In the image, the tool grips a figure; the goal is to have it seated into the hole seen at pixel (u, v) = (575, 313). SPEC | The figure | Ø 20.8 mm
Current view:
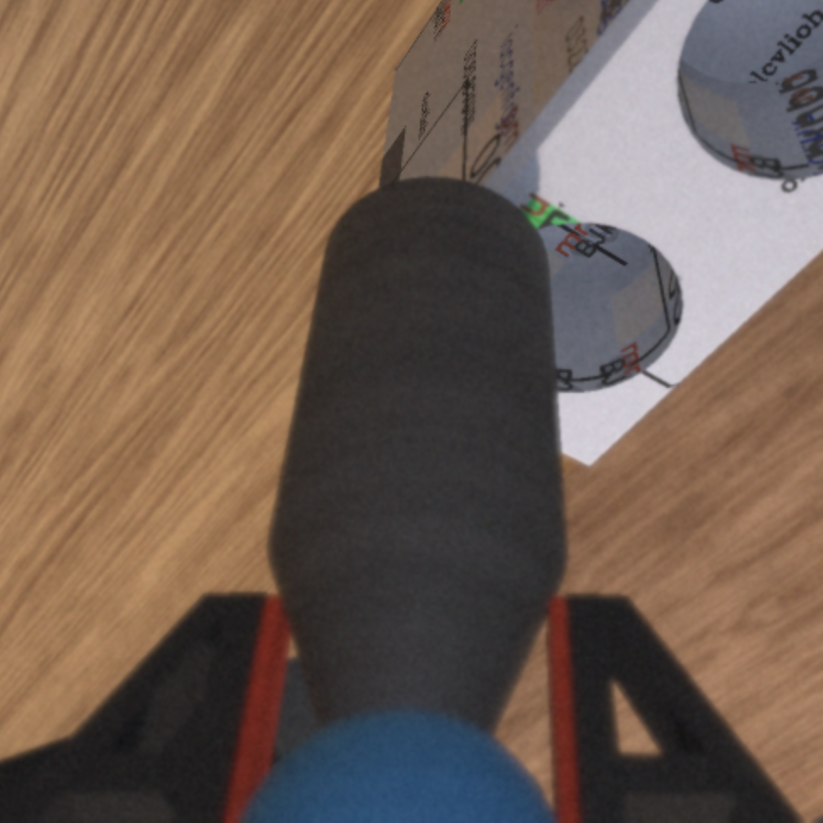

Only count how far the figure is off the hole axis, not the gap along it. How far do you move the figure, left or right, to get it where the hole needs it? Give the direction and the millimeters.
13.3 mm right
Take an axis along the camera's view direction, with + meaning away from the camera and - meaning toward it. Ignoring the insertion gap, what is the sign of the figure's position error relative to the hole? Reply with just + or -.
-
